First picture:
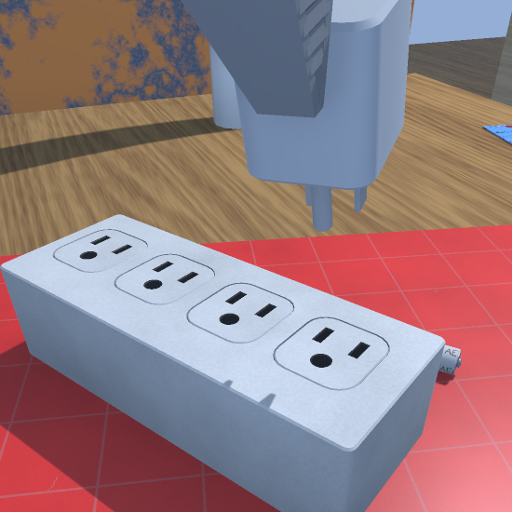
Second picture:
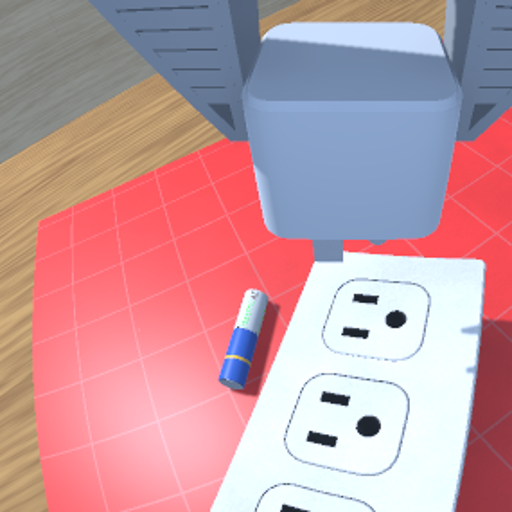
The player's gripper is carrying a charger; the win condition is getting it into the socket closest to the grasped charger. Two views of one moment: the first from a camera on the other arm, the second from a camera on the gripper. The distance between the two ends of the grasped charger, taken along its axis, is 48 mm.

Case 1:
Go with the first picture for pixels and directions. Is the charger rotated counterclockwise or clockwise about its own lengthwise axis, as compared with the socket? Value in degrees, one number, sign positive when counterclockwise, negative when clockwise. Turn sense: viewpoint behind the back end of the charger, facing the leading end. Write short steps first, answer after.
Across its leading end, its midline runs from (303, 210) to (357, 217)
Matched to the socket, that would run from (306, 206) to (354, 221)
So it's rolled about 15° counterclockwise
=> 15

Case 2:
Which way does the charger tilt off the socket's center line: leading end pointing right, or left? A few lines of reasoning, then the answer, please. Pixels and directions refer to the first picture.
Leading end at (330, 213)
20 mm back along its center line: (327, 136)
If it were straight, that would be at (336, 131)
The difference has a component of 8.3 px left
At about 4.43 px/mm, that's 8.3 / 4.43 = 1.9 mm
Its back end leans asin(1.9 / 20) = 5° that way, so its leading end points right
=> Right

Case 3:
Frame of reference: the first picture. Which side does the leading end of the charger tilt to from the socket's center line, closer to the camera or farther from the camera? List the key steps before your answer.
If it were straight, the charger would be seen about 66° from end-on
It's seen about 57° from end-on
Its back end leans 66 - 57 = 9° closer to the camera, so its leading end points farther from the camera
=> Farther
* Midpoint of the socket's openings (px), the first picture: (331, 350)
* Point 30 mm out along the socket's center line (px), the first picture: (340, 260)
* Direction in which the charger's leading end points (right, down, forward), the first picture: [0.11, 0.67, 0.73]
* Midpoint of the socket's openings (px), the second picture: (376, 317)
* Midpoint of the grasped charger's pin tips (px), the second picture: (352, 238)
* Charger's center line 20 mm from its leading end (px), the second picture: (352, 177)
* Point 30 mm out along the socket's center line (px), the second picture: (360, 259)
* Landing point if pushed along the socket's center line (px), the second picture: (377, 327)
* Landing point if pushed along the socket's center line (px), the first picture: (320, 348)

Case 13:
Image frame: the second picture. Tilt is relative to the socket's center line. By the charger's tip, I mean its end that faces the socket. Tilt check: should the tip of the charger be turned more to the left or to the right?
right

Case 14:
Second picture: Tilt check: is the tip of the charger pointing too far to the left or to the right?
left
